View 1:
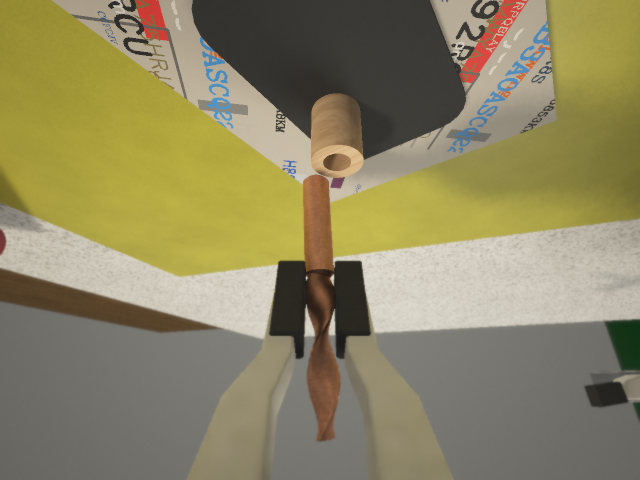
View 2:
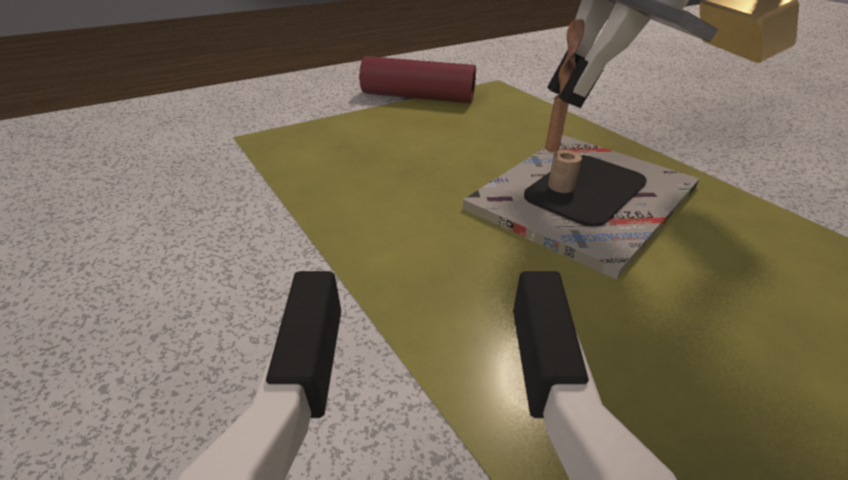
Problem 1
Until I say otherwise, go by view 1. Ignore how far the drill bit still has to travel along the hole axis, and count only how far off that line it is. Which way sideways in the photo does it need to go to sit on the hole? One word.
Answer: right
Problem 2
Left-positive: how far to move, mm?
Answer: -7 mm
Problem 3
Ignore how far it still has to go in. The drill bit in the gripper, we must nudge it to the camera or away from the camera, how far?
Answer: To the camera, 7 mm.
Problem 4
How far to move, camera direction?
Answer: 7 mm toward the camera.
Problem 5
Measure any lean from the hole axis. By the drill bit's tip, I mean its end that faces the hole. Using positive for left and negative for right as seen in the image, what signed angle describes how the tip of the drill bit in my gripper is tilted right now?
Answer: 2°
